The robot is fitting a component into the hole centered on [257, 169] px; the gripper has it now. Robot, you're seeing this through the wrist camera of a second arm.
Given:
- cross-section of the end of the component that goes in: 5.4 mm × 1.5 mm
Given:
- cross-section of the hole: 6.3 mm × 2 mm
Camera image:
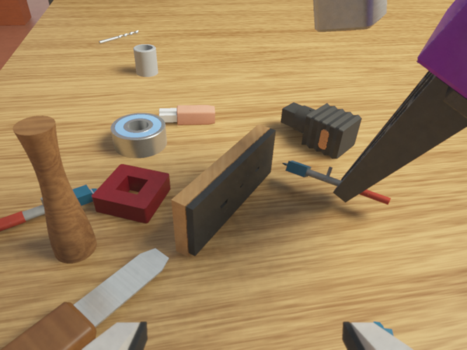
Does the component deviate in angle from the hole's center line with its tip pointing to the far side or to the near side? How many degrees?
far side, 1°
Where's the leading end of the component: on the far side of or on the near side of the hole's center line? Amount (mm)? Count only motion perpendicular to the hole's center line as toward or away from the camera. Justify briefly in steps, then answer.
Tip at (282, 163), hole at (257, 169)
Gap along the axis ≈ 7.9 mm
Pushed straight in, it lands at (272, 159)
Its miss has a component of 10.8 px to the far side
Scale that way ≈ 0.49 px/mm
Offset = 10.8 / 0.49 = 22.0 mm
So: far side, 22.0 mm
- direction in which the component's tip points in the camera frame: [-0.85, -0.34, 0.41]
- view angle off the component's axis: 72°
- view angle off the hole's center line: 70°
